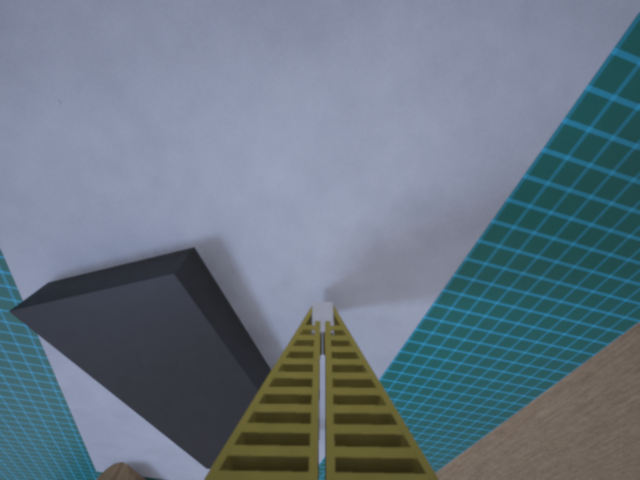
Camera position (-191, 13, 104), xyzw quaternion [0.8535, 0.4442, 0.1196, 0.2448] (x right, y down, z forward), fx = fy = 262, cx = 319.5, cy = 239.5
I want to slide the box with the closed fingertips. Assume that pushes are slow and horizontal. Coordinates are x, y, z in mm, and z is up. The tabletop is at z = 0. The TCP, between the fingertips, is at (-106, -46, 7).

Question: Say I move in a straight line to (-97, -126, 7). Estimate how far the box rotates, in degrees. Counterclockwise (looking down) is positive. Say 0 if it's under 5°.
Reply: 0

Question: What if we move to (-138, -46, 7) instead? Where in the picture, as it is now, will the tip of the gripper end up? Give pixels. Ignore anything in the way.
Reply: (283, 272)
